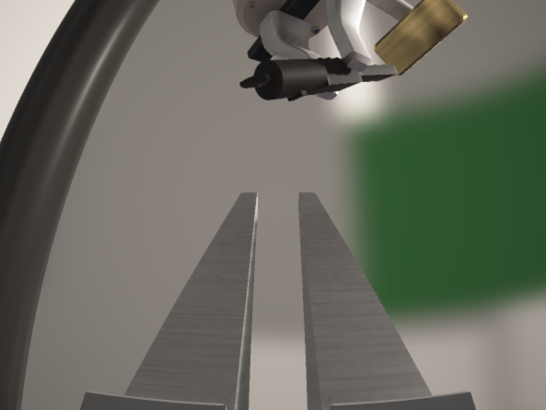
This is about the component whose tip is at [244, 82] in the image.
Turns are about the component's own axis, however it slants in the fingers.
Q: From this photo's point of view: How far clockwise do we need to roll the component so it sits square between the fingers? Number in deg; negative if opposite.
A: -19.6

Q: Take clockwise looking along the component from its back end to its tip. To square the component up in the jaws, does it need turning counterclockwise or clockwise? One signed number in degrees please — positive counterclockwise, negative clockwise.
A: -19.6

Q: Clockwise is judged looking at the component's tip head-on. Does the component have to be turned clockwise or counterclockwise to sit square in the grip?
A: counterclockwise
